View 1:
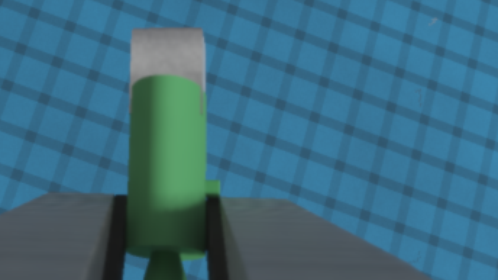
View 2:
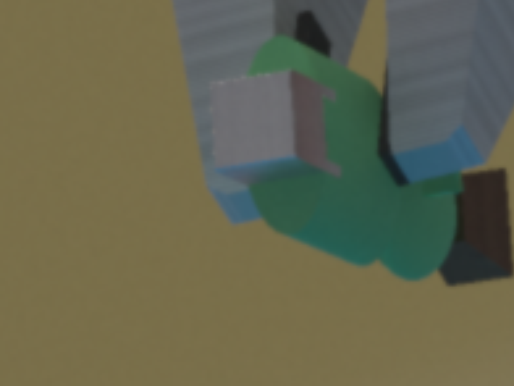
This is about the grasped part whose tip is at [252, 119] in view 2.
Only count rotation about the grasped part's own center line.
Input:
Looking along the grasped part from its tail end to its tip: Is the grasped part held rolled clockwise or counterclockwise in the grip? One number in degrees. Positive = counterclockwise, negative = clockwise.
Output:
4

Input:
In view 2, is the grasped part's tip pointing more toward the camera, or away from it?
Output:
toward

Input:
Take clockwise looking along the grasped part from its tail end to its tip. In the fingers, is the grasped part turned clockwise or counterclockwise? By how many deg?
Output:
4° counterclockwise

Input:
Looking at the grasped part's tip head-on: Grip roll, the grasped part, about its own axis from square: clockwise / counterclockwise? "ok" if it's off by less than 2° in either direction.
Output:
clockwise

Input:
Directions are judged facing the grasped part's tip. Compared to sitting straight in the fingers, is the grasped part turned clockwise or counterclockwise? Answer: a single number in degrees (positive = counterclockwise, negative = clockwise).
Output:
-4
